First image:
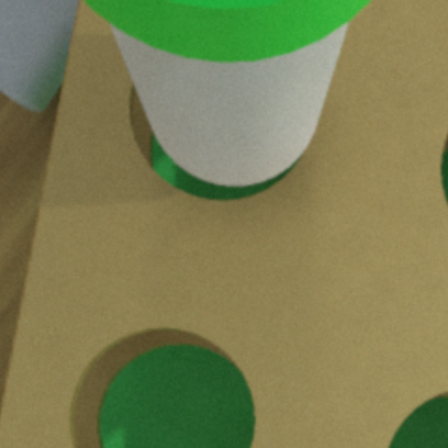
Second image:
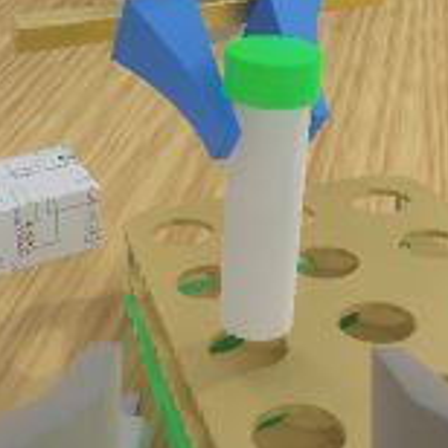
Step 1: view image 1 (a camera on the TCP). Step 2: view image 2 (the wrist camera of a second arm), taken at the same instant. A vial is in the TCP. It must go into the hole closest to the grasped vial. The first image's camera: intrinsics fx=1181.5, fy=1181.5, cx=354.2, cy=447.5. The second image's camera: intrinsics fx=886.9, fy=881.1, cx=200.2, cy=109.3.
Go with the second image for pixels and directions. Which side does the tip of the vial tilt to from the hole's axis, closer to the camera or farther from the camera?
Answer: farther
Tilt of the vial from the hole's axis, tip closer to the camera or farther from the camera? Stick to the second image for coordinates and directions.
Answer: farther
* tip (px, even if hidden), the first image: [233, 99]
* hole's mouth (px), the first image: [222, 108]
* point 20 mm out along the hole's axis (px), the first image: [211, 63]
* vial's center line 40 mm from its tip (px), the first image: [230, 18]
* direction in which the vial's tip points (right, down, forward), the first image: [-0.09, -0.08, 0.99]
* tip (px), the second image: [255, 321]
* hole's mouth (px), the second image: [248, 346]
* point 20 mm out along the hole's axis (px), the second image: [246, 293]
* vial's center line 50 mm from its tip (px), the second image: [264, 186]
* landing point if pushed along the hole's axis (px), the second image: [256, 346]
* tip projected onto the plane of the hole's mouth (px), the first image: [237, 119]
